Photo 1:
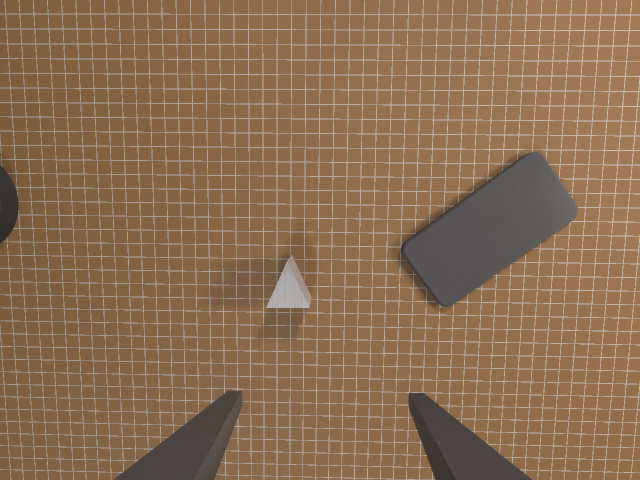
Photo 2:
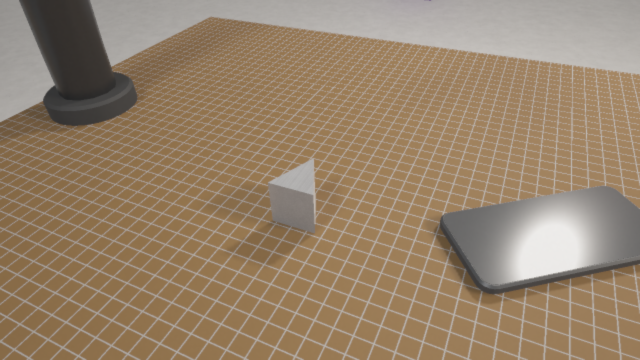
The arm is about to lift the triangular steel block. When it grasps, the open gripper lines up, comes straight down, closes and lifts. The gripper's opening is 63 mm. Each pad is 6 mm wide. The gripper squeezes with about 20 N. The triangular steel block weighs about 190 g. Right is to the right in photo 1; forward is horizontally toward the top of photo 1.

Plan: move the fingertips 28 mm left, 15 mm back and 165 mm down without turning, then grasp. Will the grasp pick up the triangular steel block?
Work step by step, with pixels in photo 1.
Open fingertips: (257, 309) and (330, 310)
Their height above the table: 13 mm
Way in: clear.
Between the pads: nothing. They close 5 mm to the side of it.
Answer: No.
